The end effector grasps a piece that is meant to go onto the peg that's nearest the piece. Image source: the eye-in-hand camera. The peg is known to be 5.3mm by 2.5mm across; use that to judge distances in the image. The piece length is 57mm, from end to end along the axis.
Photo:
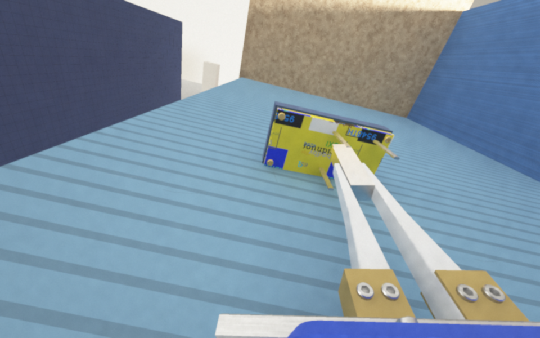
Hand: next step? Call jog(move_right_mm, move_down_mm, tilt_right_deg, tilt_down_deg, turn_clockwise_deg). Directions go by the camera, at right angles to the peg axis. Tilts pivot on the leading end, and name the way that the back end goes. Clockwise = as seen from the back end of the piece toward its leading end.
jog(9.7, 0.8, 3, -4, 14)

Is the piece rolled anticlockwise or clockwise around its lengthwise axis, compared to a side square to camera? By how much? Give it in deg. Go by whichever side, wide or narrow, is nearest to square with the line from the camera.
31° clockwise

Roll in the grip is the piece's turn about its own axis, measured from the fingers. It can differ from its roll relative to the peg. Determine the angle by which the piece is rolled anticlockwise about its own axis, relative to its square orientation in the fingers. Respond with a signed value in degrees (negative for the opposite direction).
0
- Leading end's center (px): (337, 148)
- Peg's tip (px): (348, 148)
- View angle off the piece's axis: 31°
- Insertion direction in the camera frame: [-0.01, -0.47, 0.88]
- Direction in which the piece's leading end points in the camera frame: [0.04, -0.54, 0.84]
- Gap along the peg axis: 2.0 mm
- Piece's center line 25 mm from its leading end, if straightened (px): (348, 161)
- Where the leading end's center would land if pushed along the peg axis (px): (337, 147)
